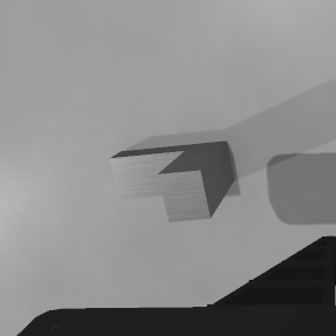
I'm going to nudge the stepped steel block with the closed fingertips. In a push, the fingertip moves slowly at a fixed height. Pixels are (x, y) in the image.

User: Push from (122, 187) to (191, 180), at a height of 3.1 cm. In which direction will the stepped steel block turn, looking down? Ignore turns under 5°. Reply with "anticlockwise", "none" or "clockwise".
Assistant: none

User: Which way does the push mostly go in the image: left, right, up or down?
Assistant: right
